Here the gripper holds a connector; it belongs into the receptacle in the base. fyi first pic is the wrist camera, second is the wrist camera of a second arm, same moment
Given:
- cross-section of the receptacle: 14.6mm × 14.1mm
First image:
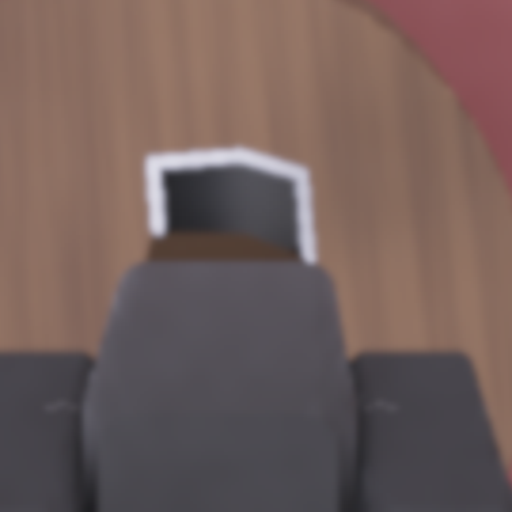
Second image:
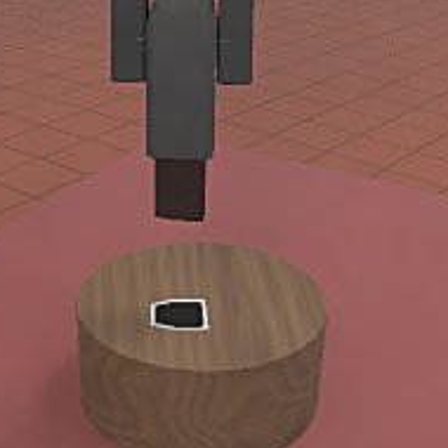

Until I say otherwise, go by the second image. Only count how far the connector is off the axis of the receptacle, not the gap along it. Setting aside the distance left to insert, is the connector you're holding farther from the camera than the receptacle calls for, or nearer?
Farther
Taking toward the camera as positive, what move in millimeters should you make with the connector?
0.7 mm
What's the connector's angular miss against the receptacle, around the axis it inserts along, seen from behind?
5 degrees clockwise
